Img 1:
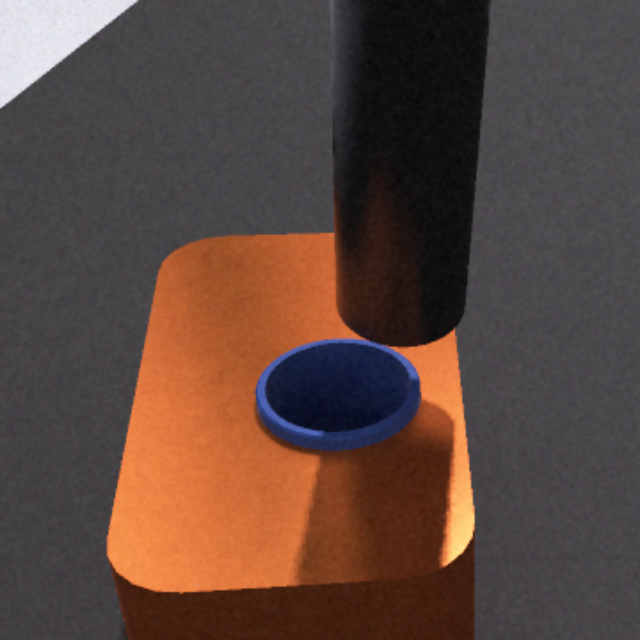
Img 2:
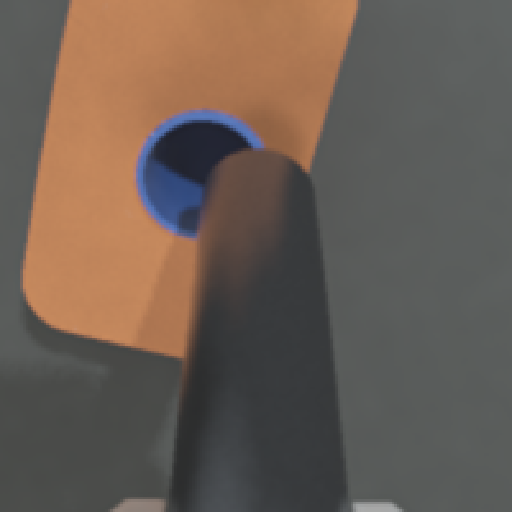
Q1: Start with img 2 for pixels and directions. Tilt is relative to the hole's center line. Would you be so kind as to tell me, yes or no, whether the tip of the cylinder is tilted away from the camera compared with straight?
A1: No
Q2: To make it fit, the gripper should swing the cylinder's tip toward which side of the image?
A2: Right
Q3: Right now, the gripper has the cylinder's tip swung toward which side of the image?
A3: Left
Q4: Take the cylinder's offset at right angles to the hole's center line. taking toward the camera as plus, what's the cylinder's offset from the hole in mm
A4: +2 mm
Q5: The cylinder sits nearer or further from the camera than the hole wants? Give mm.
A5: Nearer, 2 mm.
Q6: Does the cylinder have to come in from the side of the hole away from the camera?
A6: No
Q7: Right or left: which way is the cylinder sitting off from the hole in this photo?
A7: right
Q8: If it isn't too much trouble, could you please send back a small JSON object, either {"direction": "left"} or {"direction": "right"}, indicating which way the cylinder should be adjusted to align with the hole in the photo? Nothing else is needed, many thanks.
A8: {"direction": "left"}
